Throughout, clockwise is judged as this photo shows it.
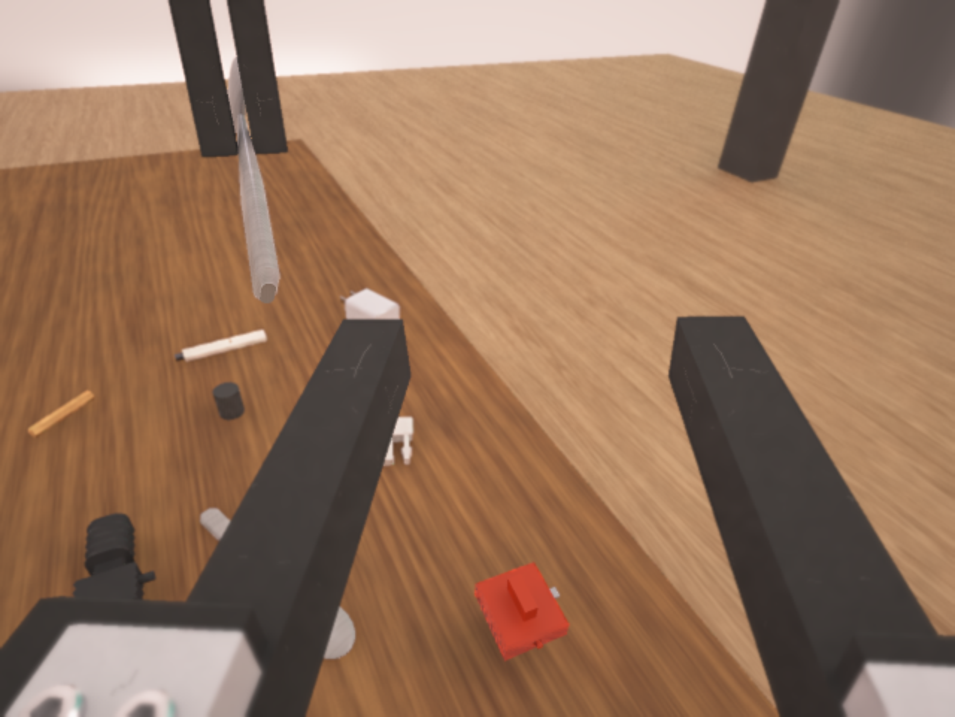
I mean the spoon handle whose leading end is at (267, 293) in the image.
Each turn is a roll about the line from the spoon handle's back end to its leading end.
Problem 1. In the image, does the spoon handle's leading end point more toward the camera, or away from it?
toward

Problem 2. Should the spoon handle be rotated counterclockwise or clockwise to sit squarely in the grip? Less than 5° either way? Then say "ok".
counterclockwise

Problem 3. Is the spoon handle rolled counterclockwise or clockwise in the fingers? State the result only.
clockwise
